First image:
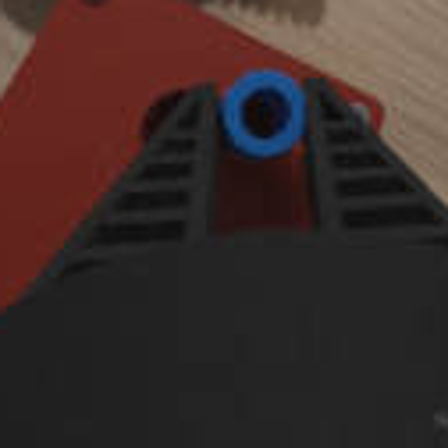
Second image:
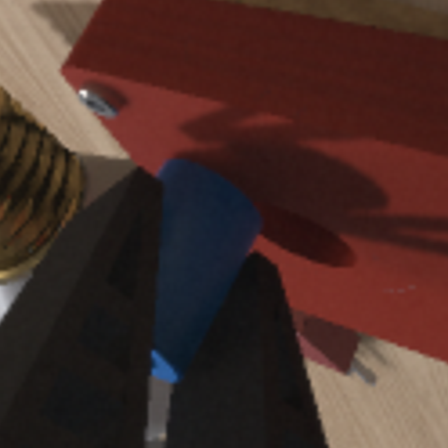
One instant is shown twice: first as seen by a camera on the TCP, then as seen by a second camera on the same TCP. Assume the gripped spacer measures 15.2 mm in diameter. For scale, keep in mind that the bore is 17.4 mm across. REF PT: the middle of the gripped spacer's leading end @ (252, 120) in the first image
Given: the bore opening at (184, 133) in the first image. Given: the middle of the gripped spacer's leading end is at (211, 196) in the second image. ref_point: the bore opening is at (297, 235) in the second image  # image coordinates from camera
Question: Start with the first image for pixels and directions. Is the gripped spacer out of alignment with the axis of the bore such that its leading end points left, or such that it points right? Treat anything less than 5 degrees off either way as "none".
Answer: left

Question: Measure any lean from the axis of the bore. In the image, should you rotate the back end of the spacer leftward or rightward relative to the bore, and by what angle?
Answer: Leftward, 7°

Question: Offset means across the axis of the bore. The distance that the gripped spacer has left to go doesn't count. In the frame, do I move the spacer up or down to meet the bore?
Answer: down

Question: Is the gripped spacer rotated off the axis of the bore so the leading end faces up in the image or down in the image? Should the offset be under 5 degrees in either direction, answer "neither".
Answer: neither
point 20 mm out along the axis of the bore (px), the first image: (174, 128)
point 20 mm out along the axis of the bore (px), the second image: (237, 396)
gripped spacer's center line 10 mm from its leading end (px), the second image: (170, 266)
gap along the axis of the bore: 2 mm
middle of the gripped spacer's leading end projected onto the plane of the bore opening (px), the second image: (218, 181)
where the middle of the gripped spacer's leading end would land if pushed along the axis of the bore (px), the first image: (252, 121)
